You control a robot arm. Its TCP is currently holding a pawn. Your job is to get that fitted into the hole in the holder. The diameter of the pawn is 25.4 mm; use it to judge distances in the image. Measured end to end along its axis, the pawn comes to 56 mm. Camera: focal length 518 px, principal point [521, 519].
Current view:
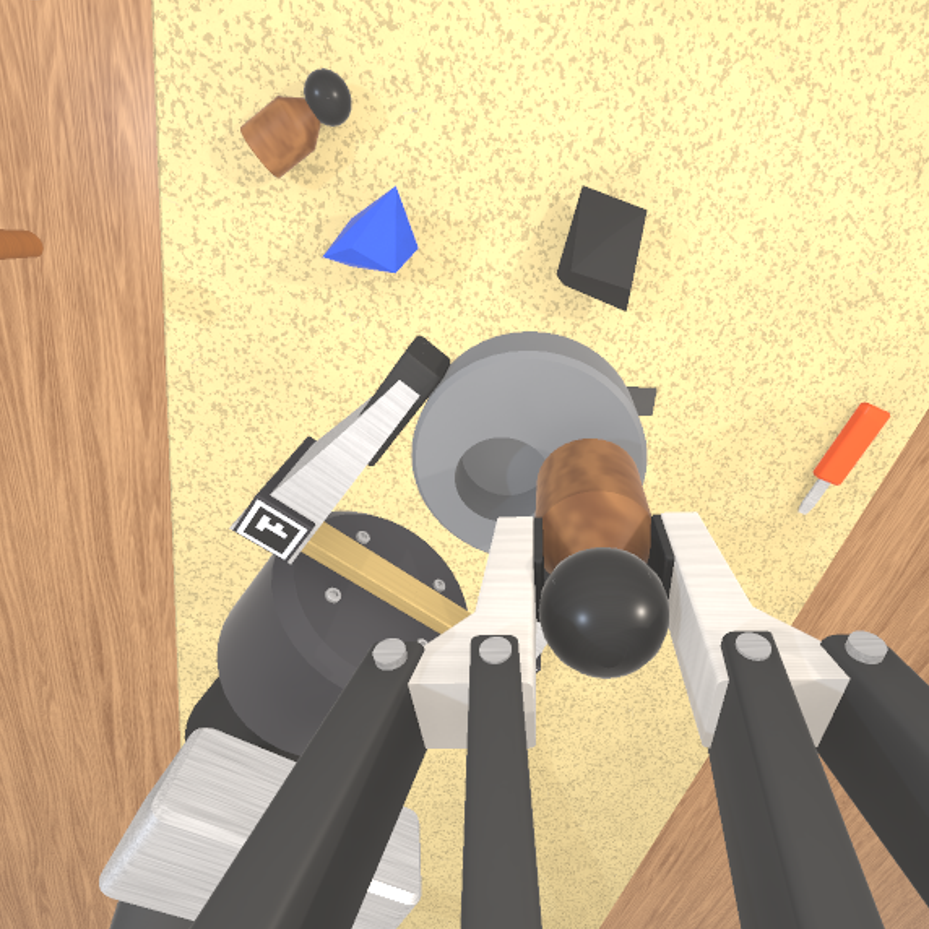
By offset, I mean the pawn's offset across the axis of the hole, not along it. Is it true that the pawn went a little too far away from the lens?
No
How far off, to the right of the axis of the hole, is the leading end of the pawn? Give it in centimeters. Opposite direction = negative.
2.18
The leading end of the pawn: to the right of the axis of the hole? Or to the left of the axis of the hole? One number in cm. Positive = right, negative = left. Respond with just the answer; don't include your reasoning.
2.18
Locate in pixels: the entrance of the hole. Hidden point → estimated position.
[503, 481]
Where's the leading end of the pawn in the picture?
[587, 484]
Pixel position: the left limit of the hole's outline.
[455, 482]
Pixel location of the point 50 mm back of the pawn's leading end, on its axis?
[605, 631]
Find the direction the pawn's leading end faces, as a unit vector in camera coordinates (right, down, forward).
[0.05, -0.56, 0.83]
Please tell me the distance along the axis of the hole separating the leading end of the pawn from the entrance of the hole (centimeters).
0.74 cm
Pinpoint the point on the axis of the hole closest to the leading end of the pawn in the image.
[501, 496]
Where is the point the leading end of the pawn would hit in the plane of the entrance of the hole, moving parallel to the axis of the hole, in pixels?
[585, 469]
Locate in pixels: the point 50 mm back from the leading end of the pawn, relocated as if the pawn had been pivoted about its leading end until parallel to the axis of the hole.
[608, 633]
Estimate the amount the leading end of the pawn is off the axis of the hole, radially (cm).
2.20 cm
